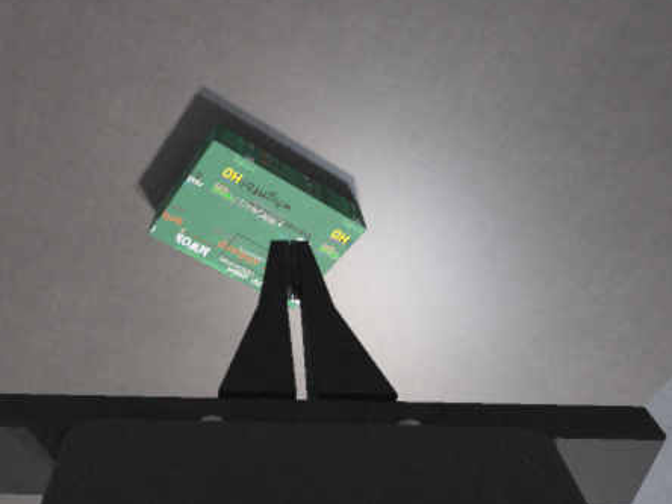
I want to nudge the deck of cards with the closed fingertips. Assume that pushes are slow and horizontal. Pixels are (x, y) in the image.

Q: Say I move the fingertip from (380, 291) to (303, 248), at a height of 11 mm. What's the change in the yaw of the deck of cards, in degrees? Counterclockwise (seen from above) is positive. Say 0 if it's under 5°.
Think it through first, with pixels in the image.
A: In the image, it goes mostly left.
The center of mass is at (257, 220).
The push's line passes through the center of mass.
Pushing left, through the center of mass, slides it with almost no turn.
Answer: 0
